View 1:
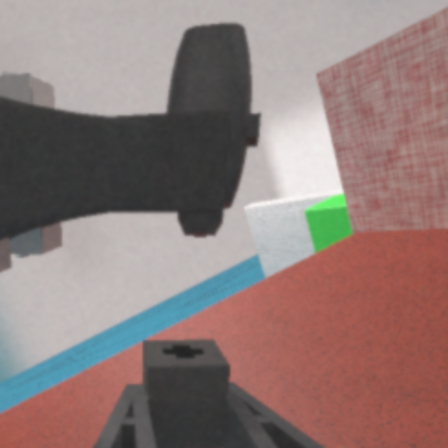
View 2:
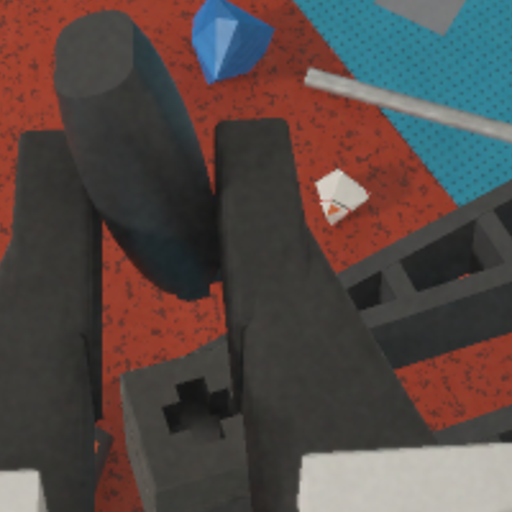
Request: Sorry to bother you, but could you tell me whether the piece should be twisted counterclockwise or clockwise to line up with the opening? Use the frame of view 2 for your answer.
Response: Counterclockwise
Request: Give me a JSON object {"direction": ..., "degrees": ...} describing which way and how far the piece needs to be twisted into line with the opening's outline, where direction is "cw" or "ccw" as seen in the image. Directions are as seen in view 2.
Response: {"direction": "ccw", "degrees": 14}
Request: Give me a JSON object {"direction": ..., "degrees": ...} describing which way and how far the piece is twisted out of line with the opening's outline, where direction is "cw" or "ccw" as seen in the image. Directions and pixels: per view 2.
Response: {"direction": "cw", "degrees": 14}
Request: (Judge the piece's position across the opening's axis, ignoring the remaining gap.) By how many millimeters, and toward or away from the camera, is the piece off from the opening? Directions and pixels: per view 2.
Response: 2 mm away from the camera.
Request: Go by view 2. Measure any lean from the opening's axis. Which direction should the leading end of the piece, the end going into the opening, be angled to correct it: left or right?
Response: left
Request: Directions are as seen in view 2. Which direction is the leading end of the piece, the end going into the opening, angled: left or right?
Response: right
